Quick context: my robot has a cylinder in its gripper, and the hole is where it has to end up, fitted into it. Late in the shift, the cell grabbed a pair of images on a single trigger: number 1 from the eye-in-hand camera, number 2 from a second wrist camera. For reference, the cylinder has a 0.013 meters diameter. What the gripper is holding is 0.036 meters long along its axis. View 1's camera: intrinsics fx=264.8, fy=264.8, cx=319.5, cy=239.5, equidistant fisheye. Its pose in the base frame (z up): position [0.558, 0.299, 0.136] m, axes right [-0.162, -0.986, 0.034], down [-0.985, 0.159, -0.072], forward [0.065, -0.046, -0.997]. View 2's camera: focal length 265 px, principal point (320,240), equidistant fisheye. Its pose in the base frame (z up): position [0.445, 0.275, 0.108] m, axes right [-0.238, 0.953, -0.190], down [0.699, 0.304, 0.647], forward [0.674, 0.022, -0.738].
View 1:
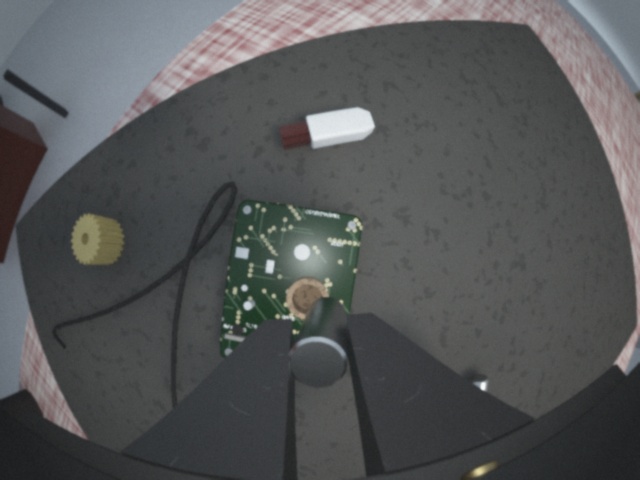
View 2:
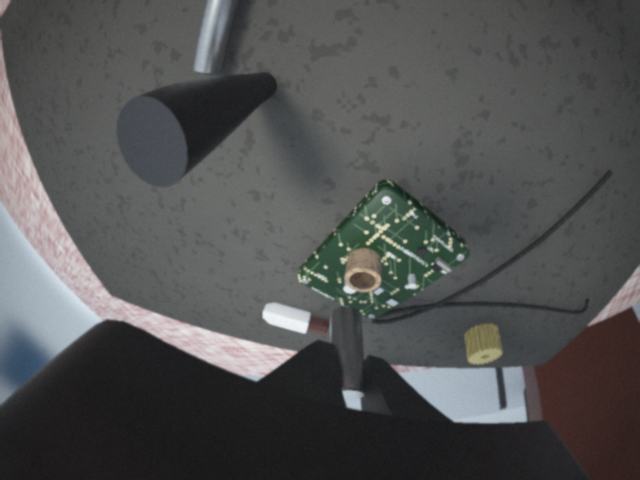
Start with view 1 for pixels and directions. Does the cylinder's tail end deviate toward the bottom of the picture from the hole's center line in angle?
yes
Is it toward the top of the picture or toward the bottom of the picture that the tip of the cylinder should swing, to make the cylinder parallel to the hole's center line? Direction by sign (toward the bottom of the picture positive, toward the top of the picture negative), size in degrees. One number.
6
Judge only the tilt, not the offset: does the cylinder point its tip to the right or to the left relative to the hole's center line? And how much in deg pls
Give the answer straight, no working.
right, 7 degrees
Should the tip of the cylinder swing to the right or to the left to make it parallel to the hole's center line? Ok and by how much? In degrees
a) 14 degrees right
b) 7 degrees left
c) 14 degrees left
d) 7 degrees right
b
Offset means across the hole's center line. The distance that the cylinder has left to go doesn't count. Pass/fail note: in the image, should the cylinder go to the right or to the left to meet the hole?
To the left
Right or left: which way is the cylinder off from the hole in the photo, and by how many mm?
Right, 6.9 mm
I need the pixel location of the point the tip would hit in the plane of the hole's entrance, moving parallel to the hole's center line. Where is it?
(323,303)
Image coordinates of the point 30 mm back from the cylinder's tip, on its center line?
(319,353)
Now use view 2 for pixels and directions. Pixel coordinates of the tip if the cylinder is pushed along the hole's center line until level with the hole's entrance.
(351,273)
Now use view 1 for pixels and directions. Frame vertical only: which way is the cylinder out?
Toward the bottom
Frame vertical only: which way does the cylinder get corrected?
Toward the top
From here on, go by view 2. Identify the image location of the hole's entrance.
(362,280)
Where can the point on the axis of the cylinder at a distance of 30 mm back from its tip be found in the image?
(347,380)
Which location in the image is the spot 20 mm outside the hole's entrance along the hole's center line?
(358,314)
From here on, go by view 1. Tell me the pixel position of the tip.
(326,314)
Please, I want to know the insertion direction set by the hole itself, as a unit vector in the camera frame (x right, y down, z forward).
[-0.03, 0.07, 1.00]
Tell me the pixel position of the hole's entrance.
(307,299)
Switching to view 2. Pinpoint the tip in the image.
(345,314)
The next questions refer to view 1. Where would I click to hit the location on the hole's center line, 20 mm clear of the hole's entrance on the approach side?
(306,308)
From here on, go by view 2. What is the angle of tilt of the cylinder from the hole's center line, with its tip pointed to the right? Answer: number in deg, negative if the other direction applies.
-9
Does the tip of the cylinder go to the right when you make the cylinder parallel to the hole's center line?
yes
